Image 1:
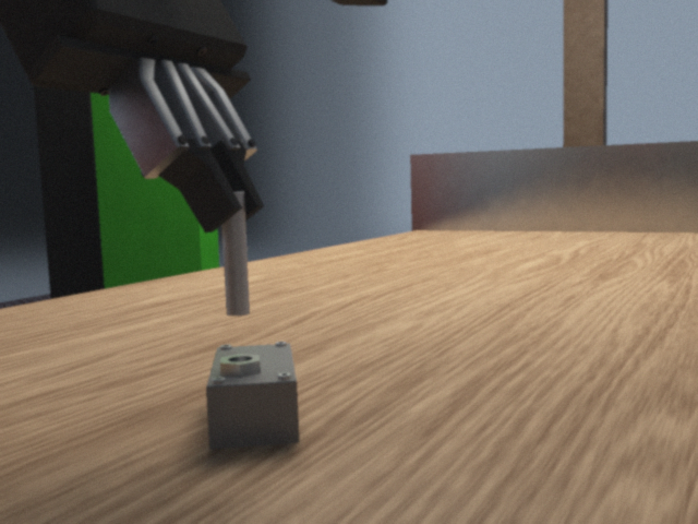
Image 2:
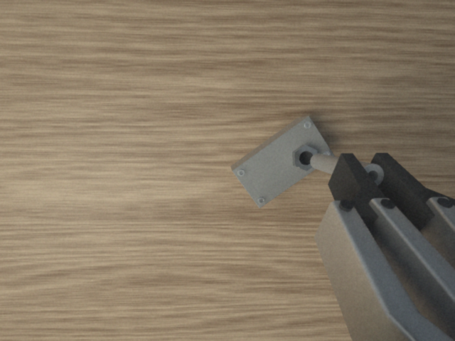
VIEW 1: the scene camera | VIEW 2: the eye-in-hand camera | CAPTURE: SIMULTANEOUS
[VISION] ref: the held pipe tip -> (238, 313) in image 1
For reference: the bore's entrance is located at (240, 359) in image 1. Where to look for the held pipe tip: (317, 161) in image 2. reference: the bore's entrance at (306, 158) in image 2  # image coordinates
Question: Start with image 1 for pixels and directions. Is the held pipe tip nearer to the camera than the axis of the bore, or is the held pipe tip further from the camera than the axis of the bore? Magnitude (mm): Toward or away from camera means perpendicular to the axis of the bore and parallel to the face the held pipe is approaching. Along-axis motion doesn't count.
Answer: 0 mm
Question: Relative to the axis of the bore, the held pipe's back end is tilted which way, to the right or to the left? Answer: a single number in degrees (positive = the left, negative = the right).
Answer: 0.0
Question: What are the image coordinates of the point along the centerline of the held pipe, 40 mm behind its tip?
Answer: (234, 230)
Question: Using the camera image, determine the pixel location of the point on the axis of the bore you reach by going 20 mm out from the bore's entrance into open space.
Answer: (238, 318)
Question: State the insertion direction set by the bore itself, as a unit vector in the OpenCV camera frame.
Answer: [0.03, 0.99, 0.11]
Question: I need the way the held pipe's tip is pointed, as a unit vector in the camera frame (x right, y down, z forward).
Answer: [0.03, 0.99, 0.11]
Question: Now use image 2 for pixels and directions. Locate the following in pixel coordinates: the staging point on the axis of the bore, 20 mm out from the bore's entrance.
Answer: (316, 160)
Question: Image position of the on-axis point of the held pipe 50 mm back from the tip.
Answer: (361, 172)
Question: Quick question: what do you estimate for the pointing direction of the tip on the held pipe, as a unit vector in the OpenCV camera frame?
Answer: [-0.04, -0.16, 0.99]
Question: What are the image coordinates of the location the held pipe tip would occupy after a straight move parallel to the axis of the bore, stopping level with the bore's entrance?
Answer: (306, 158)
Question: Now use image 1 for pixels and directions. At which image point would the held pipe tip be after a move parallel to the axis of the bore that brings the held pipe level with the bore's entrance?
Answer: (240, 358)
